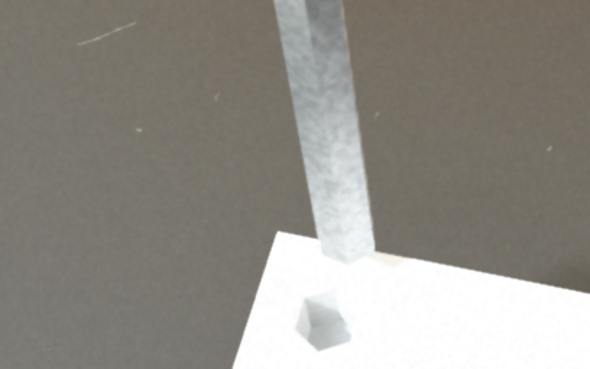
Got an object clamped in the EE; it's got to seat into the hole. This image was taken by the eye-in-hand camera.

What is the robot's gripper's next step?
Tilt the object's rear end 10.2° towards the camera, pivoting on its lower end. Turn it 15.8° clockwise, as seen from its rear end. Move the object 5 mm left and 6 mm towards the camera. Then push it straight in.

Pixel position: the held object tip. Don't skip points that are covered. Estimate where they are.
(348, 243)

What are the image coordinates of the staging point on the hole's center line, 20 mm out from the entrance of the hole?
(310, 239)

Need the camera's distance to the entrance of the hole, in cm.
13.1 cm

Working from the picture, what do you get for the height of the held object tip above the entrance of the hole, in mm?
7 mm

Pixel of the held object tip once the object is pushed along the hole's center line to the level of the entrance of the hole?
(352, 270)
